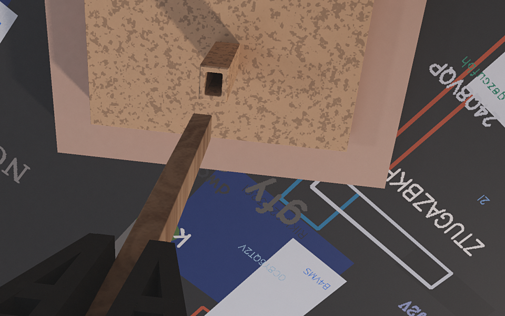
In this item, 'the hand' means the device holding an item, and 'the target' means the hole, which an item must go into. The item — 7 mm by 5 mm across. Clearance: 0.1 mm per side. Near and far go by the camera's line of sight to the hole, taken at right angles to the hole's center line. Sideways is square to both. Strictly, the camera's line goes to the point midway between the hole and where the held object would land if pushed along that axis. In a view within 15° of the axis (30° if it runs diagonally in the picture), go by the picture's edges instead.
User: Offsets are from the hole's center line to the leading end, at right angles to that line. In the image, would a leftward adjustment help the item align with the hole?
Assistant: Yes
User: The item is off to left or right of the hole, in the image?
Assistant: Right
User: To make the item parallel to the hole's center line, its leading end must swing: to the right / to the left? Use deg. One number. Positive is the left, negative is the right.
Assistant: 0
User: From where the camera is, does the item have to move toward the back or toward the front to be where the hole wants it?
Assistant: front
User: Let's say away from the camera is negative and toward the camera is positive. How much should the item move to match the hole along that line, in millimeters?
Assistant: +3.5 mm
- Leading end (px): (201, 126)
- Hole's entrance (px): (213, 84)
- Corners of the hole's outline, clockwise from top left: (205, 71), (222, 73), (221, 96), (204, 94)
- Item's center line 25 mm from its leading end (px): (182, 168)
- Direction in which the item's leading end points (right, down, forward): [0.07, -0.42, 0.91]
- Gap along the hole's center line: 25.0 mm
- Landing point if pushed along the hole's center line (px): (215, 97)
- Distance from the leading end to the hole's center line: 4.1 mm
